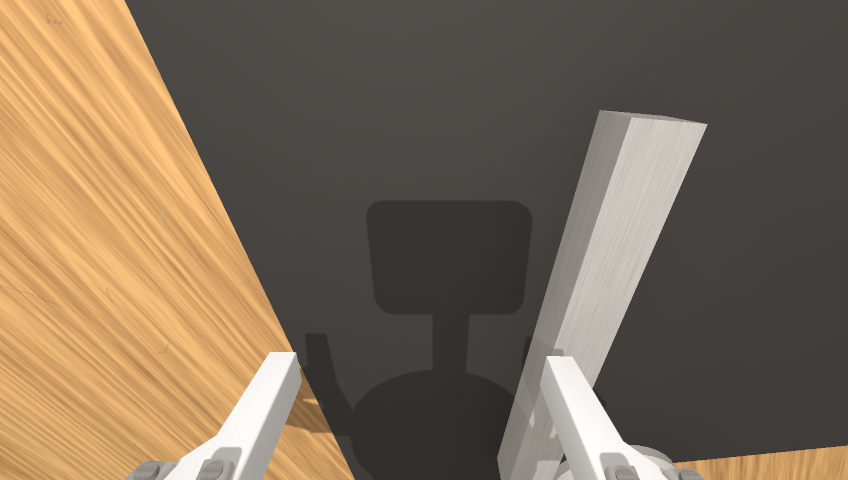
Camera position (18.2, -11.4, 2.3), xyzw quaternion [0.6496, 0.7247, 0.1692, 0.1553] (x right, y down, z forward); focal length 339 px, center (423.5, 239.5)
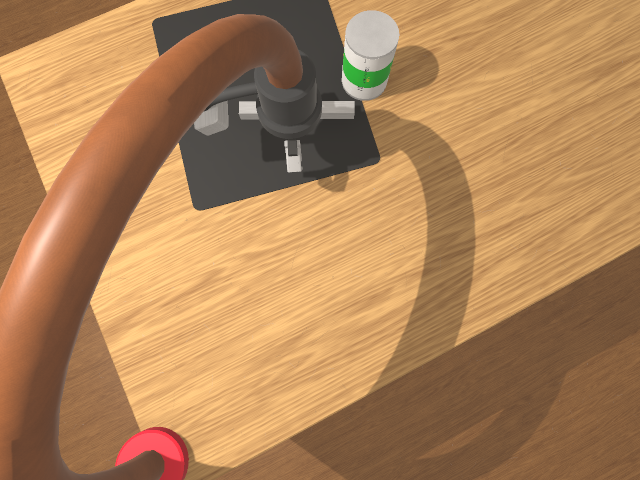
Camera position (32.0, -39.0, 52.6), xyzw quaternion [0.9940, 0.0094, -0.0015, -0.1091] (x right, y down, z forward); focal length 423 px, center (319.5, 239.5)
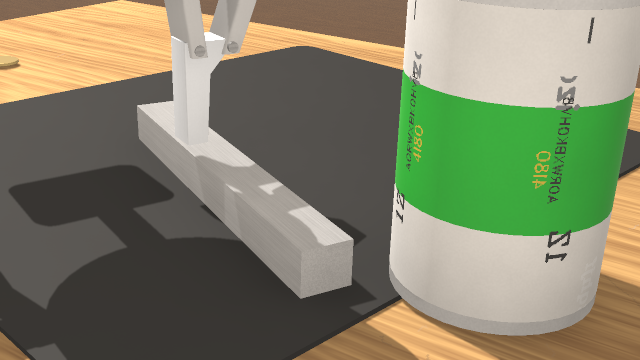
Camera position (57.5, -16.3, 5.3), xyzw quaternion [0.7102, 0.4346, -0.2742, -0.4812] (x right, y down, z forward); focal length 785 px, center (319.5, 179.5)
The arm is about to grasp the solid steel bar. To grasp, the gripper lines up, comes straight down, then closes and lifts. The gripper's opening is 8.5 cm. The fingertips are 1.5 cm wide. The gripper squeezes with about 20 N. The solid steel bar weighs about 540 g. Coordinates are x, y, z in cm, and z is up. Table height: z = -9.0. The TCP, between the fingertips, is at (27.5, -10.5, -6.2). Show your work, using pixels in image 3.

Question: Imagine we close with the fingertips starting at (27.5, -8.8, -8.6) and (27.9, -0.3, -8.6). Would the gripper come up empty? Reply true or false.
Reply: Open fingertips: (129, 204) and (313, 176)
Their height above the table: 0.4 cm
Way in: clear.
The fingers overlap it by 1.4 cm from their tips.
Width at the pads: 2.1 cm
Once gripped, the pads press on it head-on.
Weight: about 540 g
Center of mass: (224, 178), 0.0 cm horizontally from the middle of where it's gripped
The pads can hold that.
Answer: false
